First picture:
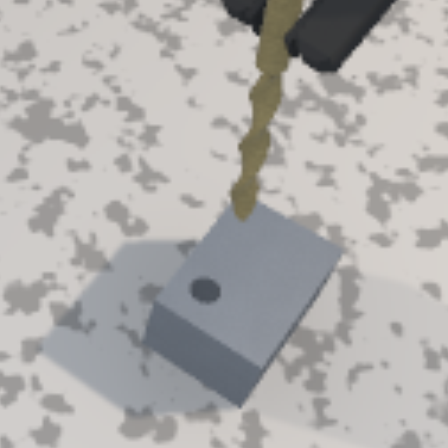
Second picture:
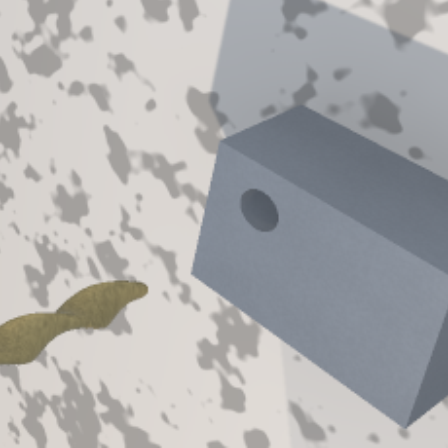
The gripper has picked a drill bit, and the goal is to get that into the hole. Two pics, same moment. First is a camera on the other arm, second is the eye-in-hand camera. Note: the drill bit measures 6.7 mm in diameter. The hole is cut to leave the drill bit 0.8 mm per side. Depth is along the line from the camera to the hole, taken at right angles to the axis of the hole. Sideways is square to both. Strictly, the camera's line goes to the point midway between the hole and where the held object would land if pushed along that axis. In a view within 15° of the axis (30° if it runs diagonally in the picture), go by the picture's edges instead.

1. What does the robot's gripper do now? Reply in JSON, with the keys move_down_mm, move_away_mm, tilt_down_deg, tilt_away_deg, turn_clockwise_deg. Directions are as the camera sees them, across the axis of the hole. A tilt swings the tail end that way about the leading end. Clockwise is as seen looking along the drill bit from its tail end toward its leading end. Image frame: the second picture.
{"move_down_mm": -2.1, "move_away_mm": 1.0, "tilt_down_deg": 2, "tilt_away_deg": 5, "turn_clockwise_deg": 0}
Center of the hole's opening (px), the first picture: (205, 290)
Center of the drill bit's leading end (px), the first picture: (239, 210)
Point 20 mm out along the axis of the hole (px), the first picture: (220, 251)
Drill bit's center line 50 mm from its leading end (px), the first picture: (272, 60)
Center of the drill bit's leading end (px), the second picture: (133, 290)
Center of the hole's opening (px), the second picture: (259, 210)
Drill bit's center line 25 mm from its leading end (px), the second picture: (25, 338)
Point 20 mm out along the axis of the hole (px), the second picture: (187, 247)
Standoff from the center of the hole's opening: 36.3 mm
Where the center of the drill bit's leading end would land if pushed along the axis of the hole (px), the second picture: (269, 218)
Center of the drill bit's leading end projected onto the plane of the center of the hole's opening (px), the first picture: (211, 285)

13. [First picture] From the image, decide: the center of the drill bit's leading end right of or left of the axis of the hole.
Right
